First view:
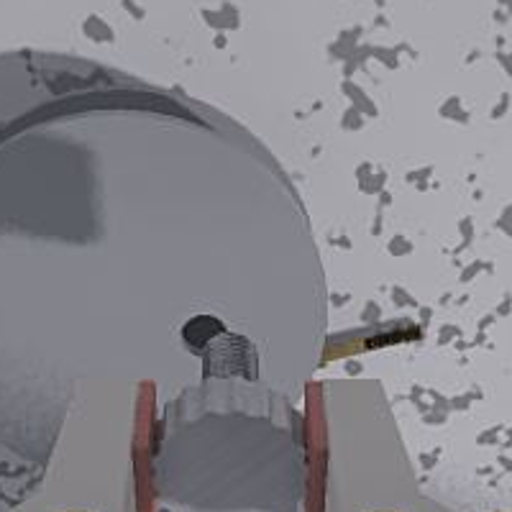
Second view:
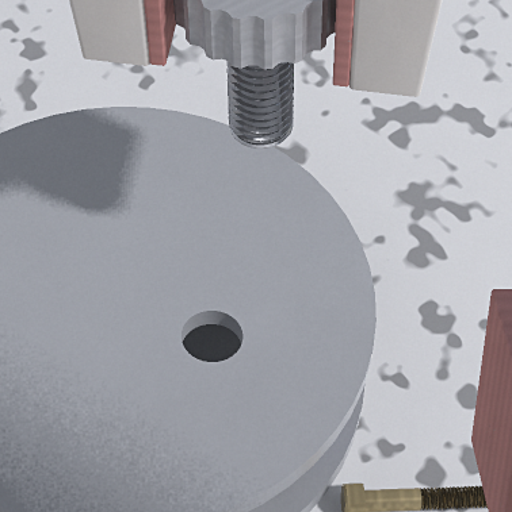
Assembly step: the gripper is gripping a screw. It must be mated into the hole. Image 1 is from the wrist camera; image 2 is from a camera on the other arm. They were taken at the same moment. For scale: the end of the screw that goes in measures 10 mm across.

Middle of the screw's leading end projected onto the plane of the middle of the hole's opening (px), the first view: (222, 269)
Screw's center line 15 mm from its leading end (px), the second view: (260, 57)
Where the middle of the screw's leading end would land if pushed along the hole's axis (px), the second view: (251, 266)
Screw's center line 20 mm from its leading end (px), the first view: (230, 418)
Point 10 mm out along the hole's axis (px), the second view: (213, 302)
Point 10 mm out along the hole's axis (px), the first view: (205, 358)
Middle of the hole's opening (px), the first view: (204, 336)
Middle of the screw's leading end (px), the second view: (260, 125)
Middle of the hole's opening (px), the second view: (212, 336)
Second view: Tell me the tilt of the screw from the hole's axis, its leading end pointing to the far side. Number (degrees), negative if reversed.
1
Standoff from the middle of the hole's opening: 36.7 mm
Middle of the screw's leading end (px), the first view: (230, 355)
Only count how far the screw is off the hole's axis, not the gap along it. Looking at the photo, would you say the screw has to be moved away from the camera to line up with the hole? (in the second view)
No
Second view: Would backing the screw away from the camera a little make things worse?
Yes
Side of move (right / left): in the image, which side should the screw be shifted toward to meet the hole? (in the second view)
Left
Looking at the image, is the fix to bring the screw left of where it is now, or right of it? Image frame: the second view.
The fix is to bring it left.
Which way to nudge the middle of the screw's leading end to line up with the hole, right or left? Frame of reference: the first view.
Left
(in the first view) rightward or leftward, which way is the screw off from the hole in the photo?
rightward
